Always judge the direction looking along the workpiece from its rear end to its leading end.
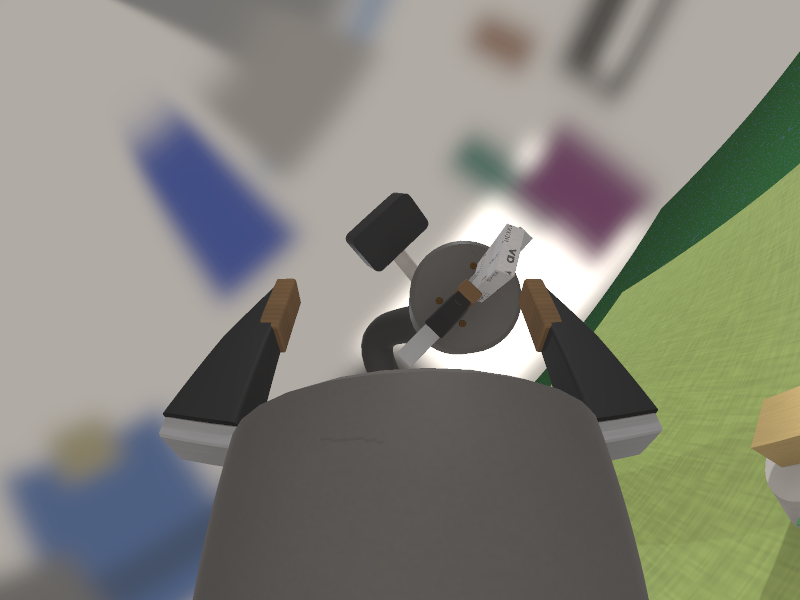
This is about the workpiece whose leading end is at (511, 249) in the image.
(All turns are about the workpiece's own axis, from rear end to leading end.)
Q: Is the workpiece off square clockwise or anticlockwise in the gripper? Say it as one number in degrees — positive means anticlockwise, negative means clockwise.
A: -27

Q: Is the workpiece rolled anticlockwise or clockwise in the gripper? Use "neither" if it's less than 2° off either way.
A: Clockwise
